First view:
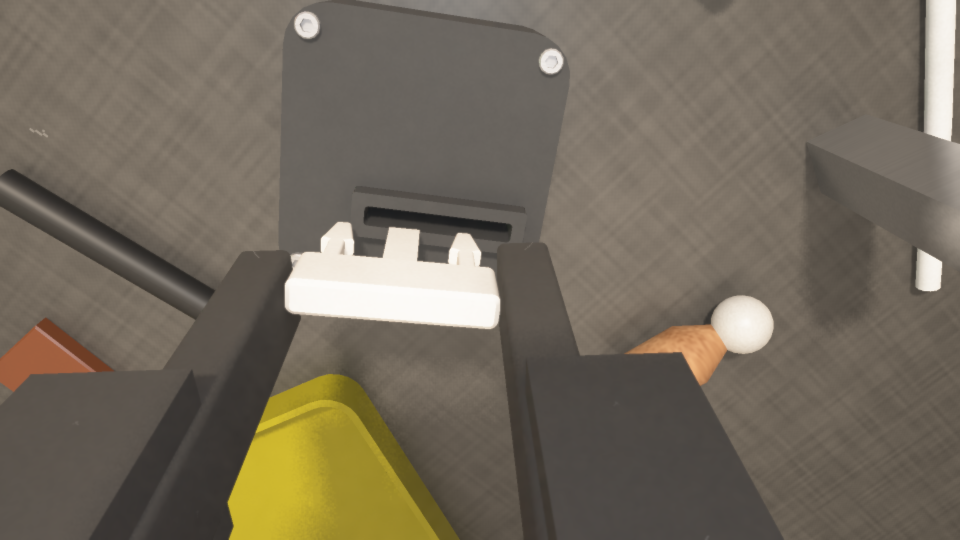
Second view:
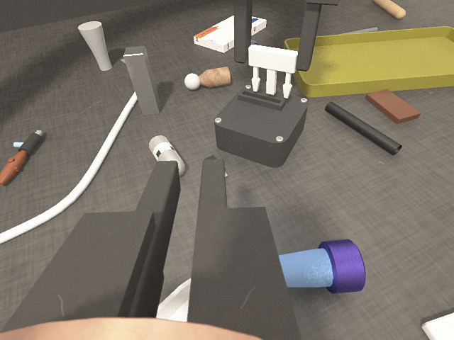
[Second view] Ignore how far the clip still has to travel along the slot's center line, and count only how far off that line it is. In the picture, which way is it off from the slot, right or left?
right

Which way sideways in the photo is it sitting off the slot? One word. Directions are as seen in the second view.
right

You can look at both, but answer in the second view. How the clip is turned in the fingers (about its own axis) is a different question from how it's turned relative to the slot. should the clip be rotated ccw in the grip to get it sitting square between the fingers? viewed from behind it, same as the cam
yes

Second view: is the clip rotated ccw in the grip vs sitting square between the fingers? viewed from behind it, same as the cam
no

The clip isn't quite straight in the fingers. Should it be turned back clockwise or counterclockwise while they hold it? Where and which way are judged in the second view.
It should be turned back counterclockwise, 8 degrees.

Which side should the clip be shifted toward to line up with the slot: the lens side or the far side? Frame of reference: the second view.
the far side

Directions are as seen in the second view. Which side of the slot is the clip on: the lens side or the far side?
the lens side

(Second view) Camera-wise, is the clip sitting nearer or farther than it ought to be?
nearer
